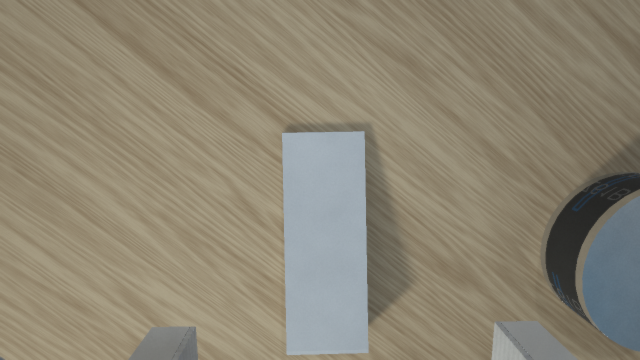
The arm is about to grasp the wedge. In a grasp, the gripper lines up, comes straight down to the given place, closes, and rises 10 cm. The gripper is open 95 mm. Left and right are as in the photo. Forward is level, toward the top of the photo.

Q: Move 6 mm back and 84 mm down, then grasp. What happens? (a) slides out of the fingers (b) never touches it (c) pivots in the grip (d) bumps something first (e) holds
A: e

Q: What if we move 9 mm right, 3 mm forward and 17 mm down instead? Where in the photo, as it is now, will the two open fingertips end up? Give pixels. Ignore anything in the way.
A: (236, 317) and (496, 313)
